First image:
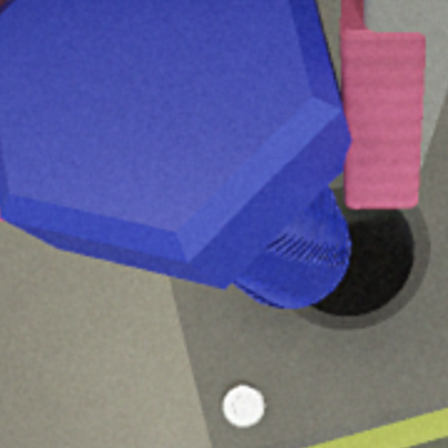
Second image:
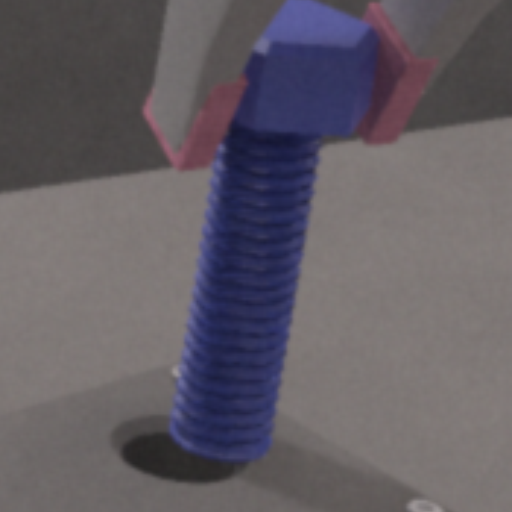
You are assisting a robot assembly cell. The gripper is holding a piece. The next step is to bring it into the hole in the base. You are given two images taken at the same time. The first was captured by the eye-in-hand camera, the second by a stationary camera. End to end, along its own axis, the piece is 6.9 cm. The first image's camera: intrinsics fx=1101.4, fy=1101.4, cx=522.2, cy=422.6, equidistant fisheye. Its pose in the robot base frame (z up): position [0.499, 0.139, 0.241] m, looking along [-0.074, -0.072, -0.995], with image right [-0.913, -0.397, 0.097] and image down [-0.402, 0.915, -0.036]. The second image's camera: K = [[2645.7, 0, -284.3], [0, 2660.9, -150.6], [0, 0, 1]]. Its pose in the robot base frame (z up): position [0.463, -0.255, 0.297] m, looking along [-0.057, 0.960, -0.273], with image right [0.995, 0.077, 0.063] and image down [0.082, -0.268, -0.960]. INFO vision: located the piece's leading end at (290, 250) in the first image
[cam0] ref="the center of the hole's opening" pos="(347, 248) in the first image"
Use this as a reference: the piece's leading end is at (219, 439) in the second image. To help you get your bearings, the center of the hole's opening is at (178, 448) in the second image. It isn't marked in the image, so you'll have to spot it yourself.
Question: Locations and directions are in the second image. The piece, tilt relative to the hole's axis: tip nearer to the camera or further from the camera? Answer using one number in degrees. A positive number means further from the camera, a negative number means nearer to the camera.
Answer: -1
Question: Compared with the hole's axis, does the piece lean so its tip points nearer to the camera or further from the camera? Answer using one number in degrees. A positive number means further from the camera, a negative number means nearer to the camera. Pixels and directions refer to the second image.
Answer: -1
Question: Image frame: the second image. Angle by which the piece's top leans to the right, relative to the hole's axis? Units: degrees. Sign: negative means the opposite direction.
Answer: 2
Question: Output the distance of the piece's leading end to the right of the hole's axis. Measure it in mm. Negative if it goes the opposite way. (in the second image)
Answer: 5.9
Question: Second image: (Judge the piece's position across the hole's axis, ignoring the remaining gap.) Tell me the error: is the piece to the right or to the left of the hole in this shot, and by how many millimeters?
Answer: To the right, 5.9 millimeters
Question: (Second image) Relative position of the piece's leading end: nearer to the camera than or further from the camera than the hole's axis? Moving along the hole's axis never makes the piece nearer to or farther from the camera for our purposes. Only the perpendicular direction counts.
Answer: Further
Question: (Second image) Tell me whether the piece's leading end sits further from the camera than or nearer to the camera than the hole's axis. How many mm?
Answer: Further, 4.2 mm
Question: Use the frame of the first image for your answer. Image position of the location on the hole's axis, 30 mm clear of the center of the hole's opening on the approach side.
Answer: (329, 191)
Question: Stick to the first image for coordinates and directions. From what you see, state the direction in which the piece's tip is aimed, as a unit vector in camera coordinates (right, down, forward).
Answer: [-0.05, 0.04, 1.00]
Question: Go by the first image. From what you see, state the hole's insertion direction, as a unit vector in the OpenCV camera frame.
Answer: [-0.10, 0.04, 0.99]
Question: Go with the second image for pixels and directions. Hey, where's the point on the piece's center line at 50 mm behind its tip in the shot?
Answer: (270, 137)
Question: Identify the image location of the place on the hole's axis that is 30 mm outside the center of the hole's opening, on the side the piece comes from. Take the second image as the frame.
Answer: (200, 269)
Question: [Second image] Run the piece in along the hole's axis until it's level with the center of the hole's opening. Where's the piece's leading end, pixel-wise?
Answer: (218, 442)
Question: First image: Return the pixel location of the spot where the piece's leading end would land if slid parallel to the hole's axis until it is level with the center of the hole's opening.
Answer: (291, 250)
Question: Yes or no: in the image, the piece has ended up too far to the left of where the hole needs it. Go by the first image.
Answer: Yes
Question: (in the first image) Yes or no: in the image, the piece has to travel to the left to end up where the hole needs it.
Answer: No
